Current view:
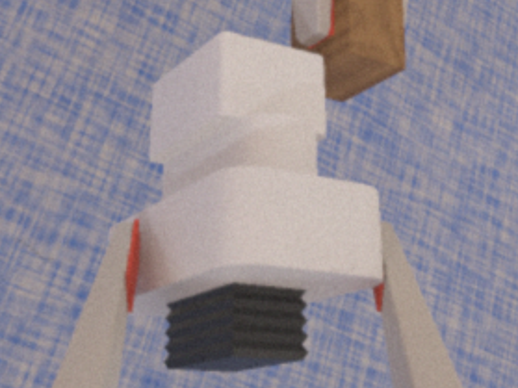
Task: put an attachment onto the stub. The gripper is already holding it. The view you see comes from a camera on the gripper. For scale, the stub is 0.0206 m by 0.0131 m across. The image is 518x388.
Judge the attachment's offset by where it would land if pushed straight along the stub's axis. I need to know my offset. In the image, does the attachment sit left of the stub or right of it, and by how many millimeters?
Left of it, 21.5 mm
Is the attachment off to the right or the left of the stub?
It's off to the left.
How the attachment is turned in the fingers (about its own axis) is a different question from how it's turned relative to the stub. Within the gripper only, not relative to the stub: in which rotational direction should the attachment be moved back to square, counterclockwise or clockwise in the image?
Counterclockwise
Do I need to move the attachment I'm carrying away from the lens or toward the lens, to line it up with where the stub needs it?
I need to move it away from the lens.
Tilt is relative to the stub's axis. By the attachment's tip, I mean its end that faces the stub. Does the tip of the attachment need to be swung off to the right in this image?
Yes.
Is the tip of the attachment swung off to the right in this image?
No.
